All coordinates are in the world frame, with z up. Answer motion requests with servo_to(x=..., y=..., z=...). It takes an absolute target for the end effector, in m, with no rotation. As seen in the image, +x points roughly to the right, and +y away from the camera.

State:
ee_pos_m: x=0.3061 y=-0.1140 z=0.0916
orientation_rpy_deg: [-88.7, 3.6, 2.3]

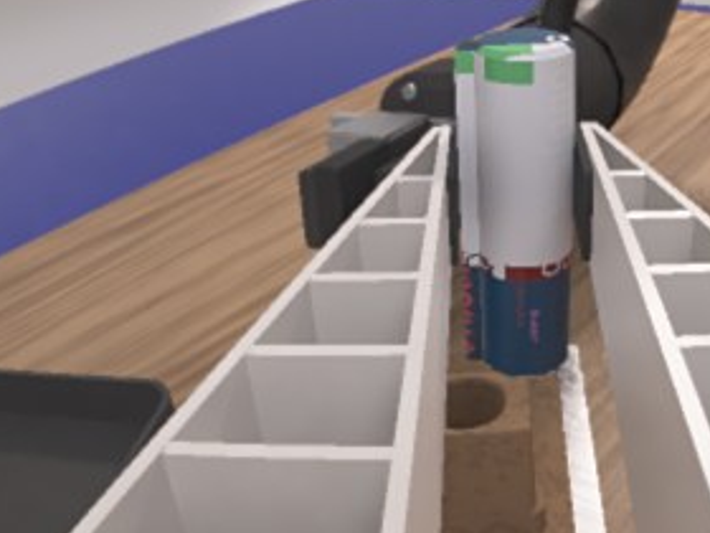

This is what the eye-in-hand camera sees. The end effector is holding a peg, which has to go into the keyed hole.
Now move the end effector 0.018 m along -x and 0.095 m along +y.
servo_to(x=0.2881, y=-0.0190, z=0.0916)
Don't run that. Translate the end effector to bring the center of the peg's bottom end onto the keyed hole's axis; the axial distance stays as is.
servo_to(x=0.2925, y=-0.1064, z=0.0916)
